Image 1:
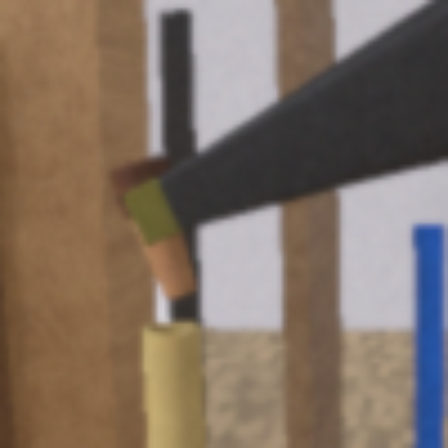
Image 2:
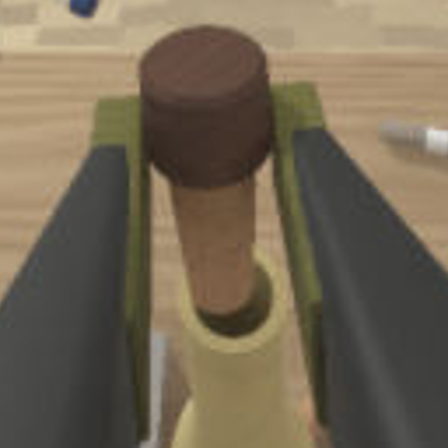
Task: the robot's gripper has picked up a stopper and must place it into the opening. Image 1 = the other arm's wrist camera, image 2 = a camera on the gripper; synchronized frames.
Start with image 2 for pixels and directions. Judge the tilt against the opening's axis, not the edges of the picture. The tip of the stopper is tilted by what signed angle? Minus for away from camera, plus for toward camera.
+16.5°

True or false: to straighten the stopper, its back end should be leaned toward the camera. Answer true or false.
true

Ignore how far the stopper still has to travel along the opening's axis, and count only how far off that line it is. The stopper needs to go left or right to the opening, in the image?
Right

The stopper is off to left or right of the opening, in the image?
Left

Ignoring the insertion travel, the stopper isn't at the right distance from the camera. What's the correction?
Move it farther from the camera.
